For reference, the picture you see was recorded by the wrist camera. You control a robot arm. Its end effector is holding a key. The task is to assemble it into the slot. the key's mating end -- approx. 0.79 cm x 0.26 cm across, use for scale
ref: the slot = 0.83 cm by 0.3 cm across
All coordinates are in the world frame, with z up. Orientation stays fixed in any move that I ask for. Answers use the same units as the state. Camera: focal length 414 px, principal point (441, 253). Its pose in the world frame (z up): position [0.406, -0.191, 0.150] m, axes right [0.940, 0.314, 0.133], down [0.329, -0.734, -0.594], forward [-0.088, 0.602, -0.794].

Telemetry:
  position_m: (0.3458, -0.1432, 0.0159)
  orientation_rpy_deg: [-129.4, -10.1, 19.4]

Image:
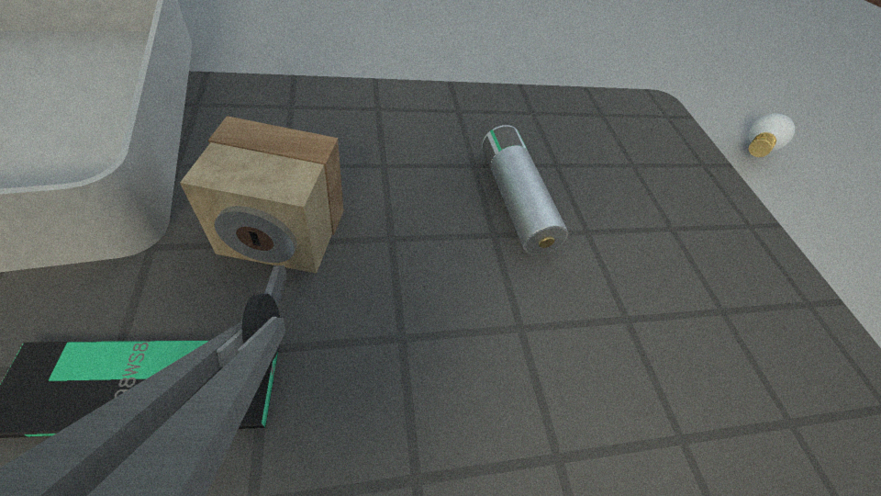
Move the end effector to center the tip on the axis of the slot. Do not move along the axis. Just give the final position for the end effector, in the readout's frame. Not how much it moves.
(0.3364, -0.1449, 0.0267)
